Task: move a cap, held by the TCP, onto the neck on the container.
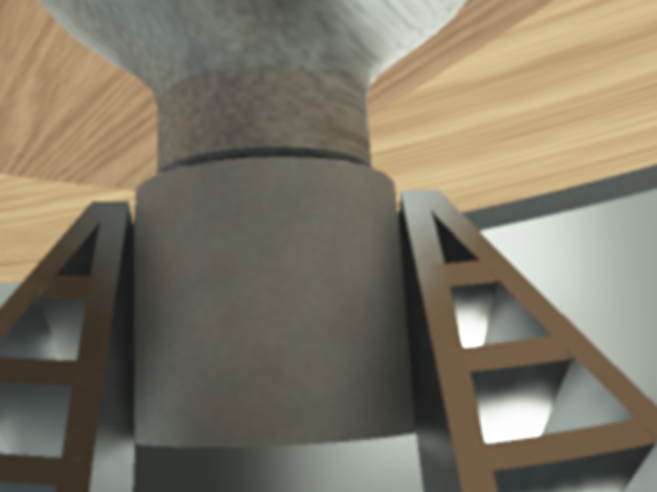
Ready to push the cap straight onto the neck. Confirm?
Yes. It's lined up and straight, so guide it straight on.
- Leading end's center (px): (265, 193)
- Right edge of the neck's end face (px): (367, 177)
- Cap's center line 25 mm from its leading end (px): (273, 408)
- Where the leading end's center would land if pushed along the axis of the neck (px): (264, 182)
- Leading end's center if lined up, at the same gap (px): (265, 193)
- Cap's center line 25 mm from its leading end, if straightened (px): (274, 408)
